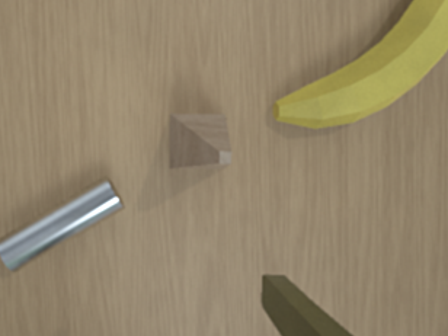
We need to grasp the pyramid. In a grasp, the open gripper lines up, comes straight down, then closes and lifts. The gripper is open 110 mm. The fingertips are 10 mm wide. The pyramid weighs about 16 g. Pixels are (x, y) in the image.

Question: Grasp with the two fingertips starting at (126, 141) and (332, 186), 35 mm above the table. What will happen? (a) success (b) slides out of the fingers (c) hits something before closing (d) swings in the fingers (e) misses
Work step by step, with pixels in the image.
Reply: Way in: clear.
The fingers overlap it by 27 mm from their tips.
Width at the pads: 18 mm
Once gripped, the pads press on it about 15° from head-on.
Weight: about 16 g
Center of mass: (203, 145), 5 mm horizontally from the middle of where it's gripped
The pads can hold that.
Answer: a
